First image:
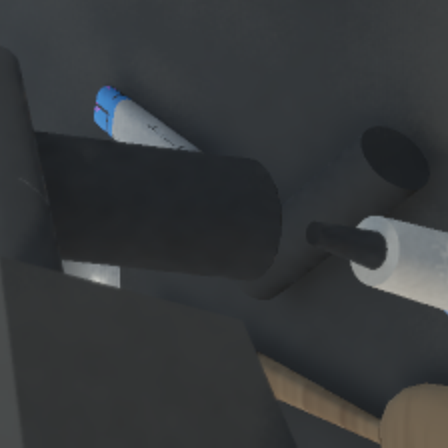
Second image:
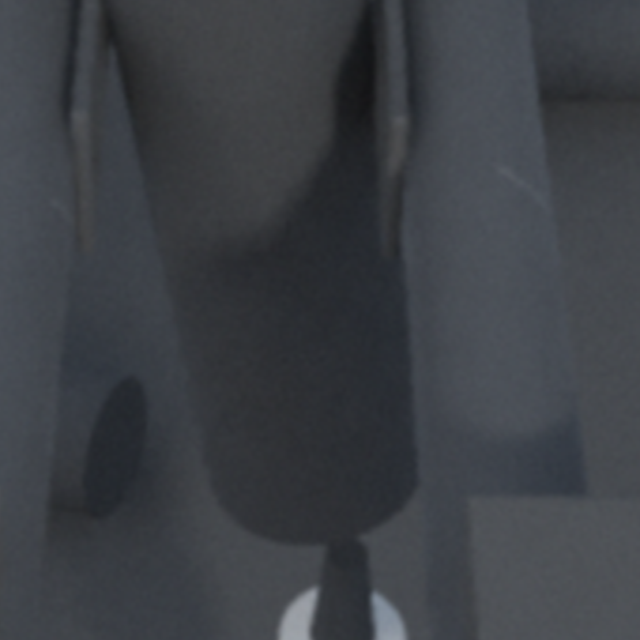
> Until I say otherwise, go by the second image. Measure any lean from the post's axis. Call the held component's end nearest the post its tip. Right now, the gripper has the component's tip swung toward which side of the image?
Right

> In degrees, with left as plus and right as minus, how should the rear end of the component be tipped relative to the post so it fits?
-8°

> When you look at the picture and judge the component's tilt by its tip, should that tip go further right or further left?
The tip should go further left.

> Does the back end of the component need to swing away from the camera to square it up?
Yes

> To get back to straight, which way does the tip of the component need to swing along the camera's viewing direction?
Toward the camera

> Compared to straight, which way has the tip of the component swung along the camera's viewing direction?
Away from the camera

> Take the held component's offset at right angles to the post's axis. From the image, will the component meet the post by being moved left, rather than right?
No

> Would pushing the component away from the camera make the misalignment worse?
Yes

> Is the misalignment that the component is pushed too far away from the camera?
Yes

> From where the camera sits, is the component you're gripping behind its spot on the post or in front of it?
Behind
